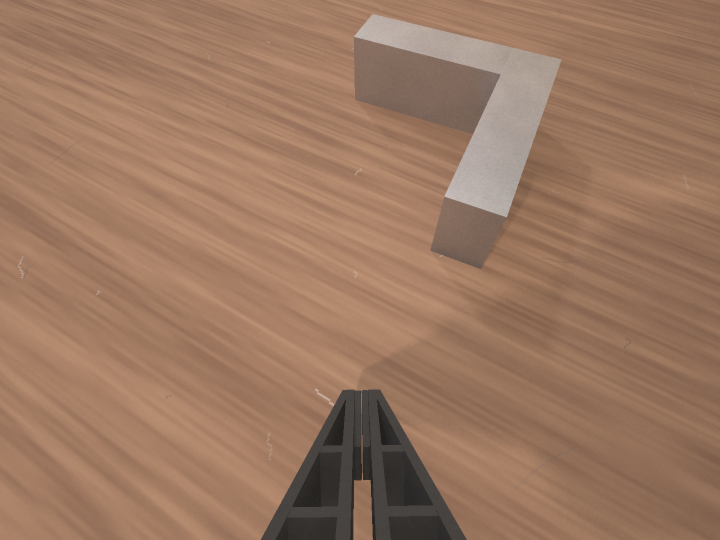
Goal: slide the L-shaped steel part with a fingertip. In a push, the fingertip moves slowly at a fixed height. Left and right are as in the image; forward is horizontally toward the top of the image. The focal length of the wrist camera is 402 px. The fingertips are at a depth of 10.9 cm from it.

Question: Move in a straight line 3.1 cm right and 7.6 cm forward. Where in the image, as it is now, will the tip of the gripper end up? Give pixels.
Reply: (444, 191)

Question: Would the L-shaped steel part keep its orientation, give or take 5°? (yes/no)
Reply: yes
